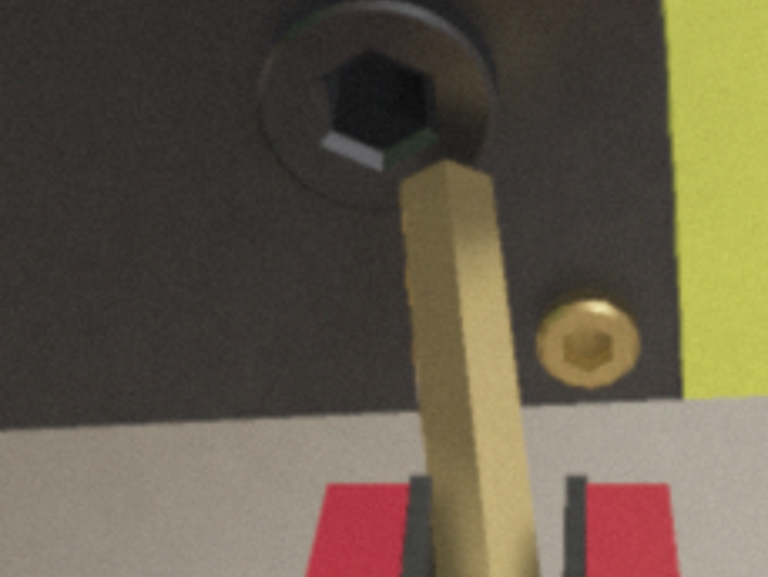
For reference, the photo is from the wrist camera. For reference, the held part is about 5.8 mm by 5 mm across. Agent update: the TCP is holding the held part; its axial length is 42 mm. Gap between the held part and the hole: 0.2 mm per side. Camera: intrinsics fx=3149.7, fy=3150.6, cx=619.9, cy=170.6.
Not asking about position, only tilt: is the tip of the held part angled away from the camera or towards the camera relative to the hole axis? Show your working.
Tip at (445, 195)
20 mm back along its center line: (473, 449)
If it were straight, that would be at (426, 395)
The difference has a component of 53.0 px away from the camera
At about 16.43 px/mm, that's 53.0 / 16.43 = 3.2 mm
Its back end leans asin(3.2 / 20) = 9° that way, so its tip points towards the camera
So: towards
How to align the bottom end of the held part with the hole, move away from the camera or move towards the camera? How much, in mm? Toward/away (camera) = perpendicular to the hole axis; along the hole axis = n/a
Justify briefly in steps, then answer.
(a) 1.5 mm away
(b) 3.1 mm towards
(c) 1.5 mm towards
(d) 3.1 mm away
Tip at (445, 195), hole at (376, 110)
Gap along the axis ≈ 3.2 mm
Pushed straight in, it lands at (448, 166)
Its miss has a component of 47.6 px away from the camera
Scale that way ≈ 15.51 px/mm
Offset = 47.6 / 15.51 = 3.1 mm
So: b
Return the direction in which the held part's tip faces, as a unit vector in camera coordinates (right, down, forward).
[-0.11, -0.64, 0.76]
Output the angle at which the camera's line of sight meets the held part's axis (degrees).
40°
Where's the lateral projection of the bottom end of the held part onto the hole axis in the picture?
(372, 138)
